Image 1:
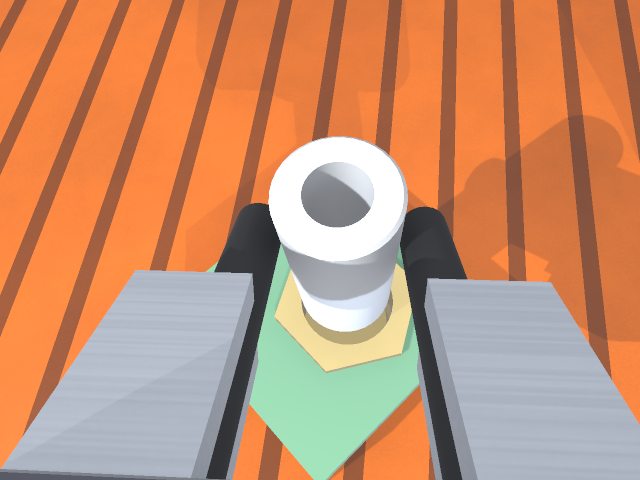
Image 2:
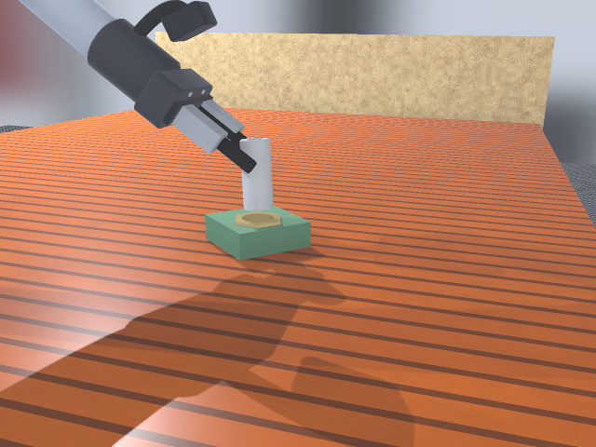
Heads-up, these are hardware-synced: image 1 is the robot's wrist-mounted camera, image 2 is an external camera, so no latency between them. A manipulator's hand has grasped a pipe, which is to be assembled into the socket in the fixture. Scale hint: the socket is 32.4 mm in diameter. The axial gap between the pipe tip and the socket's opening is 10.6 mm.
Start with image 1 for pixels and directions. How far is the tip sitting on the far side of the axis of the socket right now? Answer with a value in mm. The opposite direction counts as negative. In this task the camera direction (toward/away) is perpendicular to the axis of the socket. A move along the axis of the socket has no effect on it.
0.5
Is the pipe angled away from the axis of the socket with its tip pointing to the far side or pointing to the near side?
far side
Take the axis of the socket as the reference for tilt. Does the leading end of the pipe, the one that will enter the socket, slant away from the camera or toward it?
away
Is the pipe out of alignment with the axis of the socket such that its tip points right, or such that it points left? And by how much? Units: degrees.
2° right
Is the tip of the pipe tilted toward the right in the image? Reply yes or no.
yes
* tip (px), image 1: (345, 287)
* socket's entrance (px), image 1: (347, 299)
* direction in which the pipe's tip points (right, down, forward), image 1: [0.07, 0.37, 0.93]
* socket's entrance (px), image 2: (257, 217)
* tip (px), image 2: (258, 207)
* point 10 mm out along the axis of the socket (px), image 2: (257, 208)
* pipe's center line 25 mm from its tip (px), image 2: (257, 183)
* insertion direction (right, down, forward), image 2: [-0.02, 0.96, 0.29]
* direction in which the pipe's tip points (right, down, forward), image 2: [0.04, 0.97, 0.23]
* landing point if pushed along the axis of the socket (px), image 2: (258, 217)
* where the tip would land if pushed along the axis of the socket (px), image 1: (344, 298)
